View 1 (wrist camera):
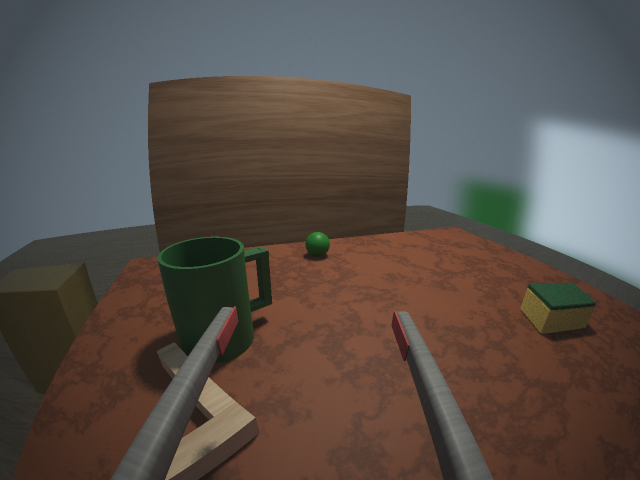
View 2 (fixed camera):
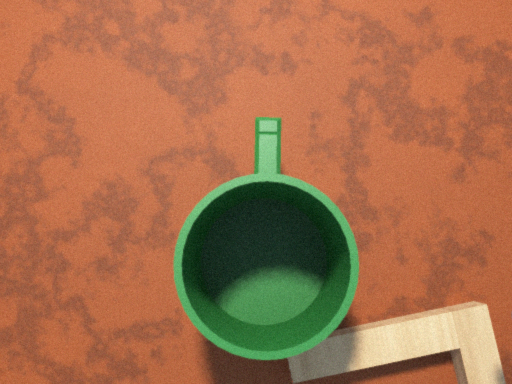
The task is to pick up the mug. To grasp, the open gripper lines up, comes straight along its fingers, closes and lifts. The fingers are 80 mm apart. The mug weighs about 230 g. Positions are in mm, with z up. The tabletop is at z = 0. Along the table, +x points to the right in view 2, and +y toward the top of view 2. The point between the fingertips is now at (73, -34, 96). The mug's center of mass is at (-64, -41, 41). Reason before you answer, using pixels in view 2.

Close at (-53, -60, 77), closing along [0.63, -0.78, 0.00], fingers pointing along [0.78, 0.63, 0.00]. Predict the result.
Open fingertips: (235, 224) and (346, 363)
Their height above the table: 77 mm
Way in: a finger hits the mug at (179, 267).
Answer: A finger hits the mug on the way in.
